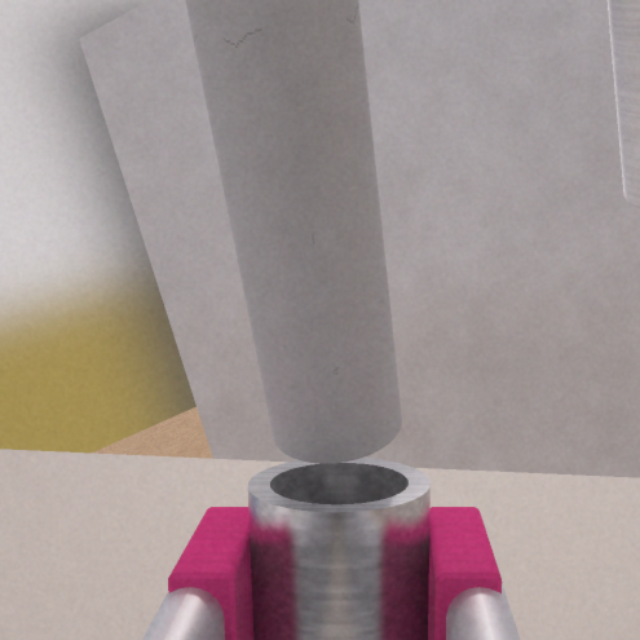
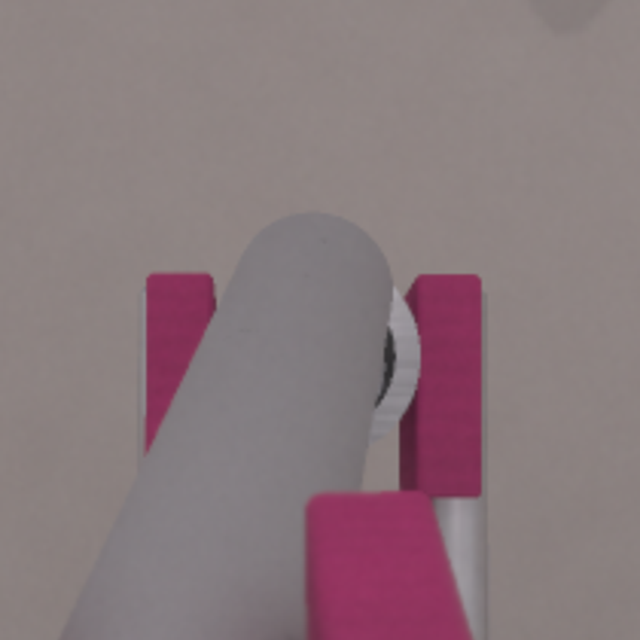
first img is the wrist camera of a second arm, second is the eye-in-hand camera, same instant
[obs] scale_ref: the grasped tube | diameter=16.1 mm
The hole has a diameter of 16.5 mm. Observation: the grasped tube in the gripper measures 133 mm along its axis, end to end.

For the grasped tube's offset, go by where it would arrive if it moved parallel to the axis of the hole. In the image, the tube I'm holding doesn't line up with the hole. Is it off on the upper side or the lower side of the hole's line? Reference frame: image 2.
upper
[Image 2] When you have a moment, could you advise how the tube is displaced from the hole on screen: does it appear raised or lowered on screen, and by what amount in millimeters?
Raised, 6.3 mm
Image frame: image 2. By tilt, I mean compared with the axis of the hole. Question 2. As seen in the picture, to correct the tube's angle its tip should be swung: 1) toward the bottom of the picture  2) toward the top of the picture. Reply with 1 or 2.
1
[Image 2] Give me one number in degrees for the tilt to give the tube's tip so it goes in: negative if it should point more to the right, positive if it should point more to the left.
+5.9°
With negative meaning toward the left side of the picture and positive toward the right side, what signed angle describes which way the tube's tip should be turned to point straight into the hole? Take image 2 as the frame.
-5.9°
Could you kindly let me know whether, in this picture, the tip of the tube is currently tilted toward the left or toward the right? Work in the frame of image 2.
The tip is tilted toward the right.
